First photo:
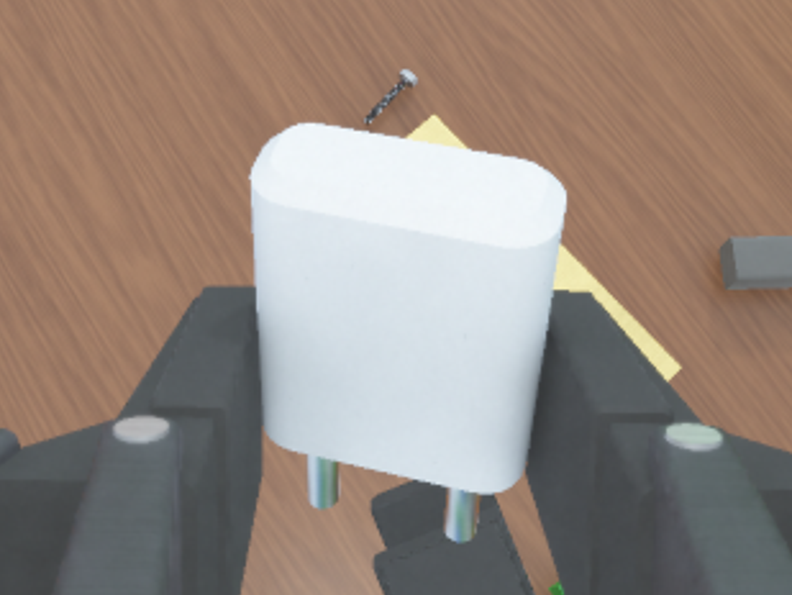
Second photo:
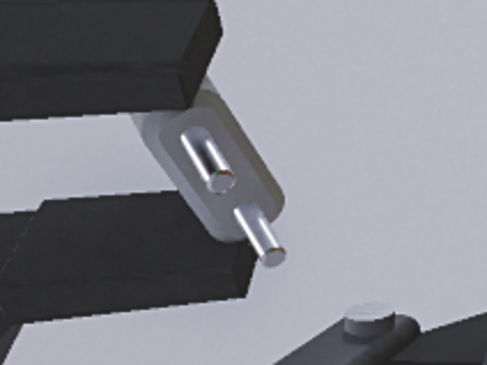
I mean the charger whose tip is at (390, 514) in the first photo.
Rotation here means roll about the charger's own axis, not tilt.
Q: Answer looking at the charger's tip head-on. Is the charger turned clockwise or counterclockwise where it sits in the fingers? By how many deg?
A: 15 degrees counterclockwise

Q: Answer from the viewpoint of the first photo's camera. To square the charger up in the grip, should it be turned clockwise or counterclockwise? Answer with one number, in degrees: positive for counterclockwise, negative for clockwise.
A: 15

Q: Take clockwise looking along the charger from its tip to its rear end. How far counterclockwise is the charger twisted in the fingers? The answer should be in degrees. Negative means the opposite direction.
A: 15

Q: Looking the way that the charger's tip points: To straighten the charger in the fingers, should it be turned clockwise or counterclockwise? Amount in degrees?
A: 15 degrees counterclockwise
